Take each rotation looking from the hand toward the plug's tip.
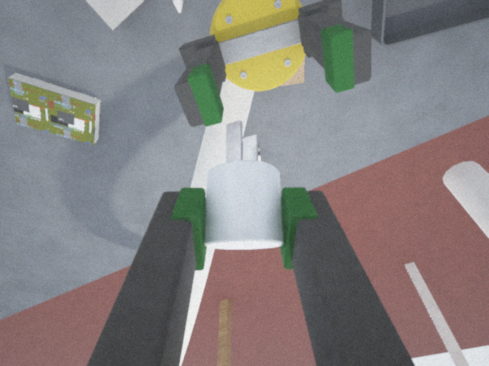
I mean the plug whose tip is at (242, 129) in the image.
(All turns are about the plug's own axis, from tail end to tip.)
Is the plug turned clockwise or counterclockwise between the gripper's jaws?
counterclockwise
